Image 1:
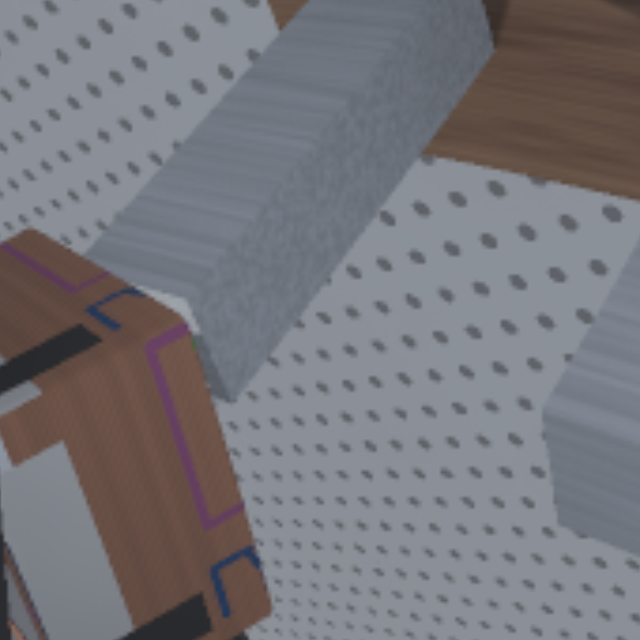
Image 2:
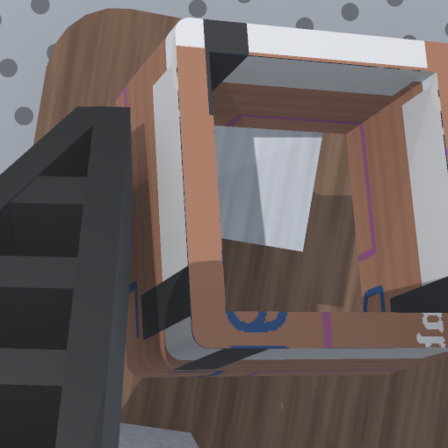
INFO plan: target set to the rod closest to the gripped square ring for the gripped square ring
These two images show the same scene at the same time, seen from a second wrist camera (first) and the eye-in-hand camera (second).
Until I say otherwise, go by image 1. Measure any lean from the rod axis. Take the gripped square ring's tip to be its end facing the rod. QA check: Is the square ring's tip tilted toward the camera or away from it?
The tip is tilted 6° toward the camera.

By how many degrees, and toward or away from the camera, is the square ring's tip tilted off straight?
6 degrees, toward the camera.

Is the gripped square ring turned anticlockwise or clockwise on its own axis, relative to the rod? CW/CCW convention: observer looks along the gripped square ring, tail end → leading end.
Anticlockwise

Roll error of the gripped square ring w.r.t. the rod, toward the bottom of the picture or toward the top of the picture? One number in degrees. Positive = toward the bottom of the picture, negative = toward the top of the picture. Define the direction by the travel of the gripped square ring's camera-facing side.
-9

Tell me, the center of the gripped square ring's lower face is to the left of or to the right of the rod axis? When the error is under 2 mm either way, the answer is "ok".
Right

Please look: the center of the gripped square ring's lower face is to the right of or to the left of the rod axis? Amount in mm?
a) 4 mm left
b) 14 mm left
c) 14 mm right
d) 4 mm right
d

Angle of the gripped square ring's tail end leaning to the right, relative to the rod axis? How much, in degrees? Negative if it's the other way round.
-21

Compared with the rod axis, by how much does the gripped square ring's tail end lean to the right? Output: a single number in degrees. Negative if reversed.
-21

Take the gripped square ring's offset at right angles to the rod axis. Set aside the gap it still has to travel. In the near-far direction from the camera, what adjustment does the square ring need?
Move it farther from the camera.

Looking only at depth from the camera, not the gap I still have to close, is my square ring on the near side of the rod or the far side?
It's on the near side.
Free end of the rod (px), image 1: (153, 335)
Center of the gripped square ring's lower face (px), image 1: (150, 411)
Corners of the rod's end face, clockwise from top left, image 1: (72, 267), (185, 299), (232, 404), (124, 366)
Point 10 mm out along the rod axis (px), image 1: (89, 412)
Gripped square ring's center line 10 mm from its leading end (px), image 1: (52, 465)
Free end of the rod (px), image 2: (253, 181)
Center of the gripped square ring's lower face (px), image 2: (256, 233)
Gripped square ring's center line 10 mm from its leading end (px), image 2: (296, 209)
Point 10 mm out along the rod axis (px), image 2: (270, 182)
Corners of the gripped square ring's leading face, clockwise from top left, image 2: (114, 90), (368, 109), (395, 374), (126, 378)
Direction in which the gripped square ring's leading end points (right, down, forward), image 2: [-0.34, 0.27, 0.90]
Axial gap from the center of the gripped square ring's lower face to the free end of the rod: 8 mm
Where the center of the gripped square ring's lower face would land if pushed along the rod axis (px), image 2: (244, 229)
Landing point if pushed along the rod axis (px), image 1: (199, 351)

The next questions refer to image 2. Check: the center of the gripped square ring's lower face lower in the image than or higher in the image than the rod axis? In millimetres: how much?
5 mm lower

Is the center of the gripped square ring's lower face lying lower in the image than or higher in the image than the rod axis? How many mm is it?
5 mm lower
